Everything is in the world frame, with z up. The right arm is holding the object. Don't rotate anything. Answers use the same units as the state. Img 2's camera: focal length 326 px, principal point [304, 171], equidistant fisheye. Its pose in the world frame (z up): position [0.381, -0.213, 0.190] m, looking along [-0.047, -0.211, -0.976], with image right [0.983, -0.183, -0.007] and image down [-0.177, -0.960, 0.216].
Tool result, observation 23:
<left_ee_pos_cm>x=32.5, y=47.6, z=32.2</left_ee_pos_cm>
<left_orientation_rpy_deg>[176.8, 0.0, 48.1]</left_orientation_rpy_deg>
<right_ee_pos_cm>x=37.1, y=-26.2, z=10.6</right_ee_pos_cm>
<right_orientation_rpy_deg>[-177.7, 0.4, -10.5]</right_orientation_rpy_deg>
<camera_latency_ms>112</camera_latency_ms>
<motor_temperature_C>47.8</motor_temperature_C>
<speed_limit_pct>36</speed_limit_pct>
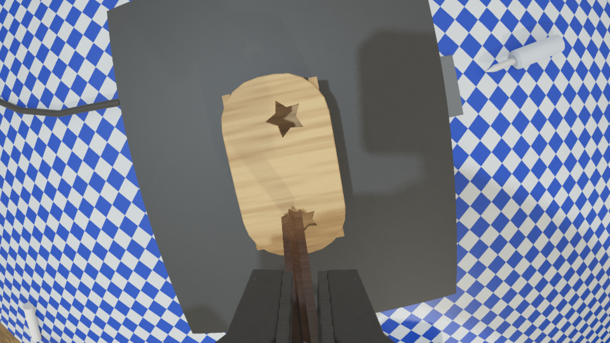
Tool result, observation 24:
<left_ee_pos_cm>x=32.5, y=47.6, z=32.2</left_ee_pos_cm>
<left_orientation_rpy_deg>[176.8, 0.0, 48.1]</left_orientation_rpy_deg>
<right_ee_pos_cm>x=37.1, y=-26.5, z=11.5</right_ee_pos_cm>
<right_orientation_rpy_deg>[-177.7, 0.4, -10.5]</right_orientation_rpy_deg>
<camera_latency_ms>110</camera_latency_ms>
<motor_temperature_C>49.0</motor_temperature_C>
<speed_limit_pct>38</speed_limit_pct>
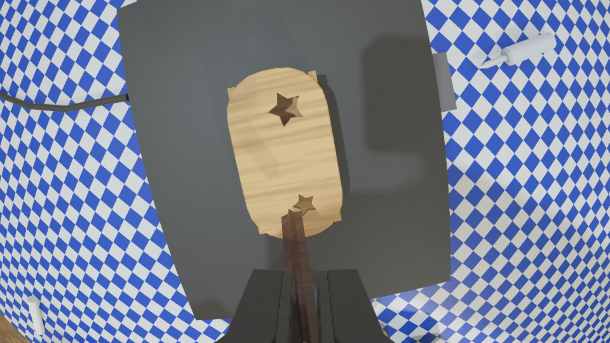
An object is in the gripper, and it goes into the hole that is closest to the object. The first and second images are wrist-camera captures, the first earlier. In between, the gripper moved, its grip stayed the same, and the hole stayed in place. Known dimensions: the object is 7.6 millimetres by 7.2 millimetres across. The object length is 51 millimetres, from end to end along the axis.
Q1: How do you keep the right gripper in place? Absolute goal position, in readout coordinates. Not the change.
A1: x=37.1, y=-26.5, z=11.5
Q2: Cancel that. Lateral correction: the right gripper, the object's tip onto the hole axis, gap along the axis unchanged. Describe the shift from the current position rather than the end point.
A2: x=0.4, y=0.0, z=0.0
